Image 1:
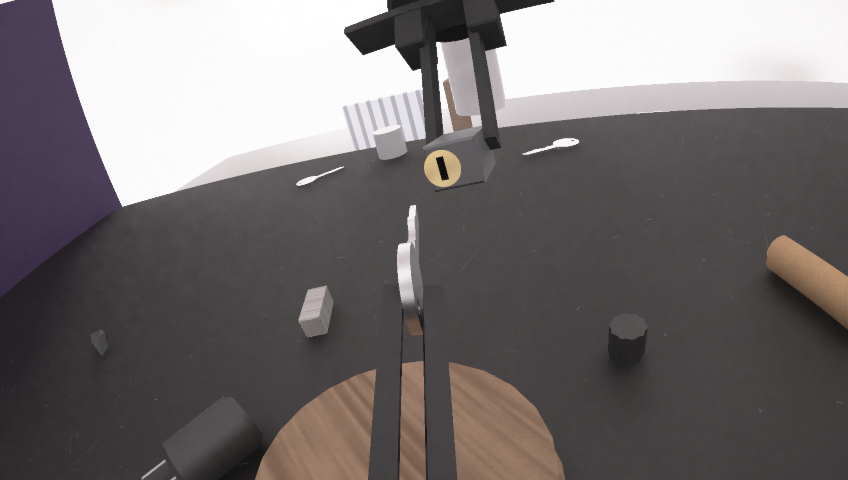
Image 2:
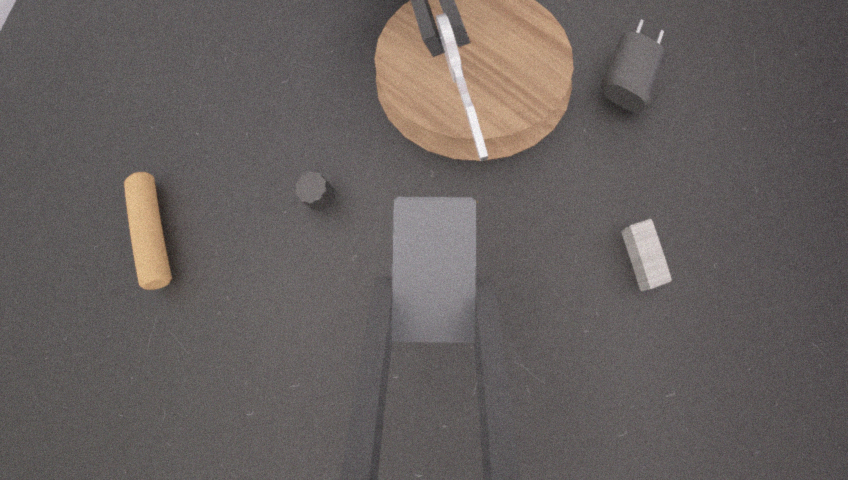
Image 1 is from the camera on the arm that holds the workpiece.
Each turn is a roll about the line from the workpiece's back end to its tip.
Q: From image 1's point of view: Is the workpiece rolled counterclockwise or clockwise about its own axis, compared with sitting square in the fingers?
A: Counterclockwise
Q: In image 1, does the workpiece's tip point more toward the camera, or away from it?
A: Away
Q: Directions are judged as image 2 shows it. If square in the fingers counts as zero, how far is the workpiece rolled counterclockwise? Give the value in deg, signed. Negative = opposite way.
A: -11
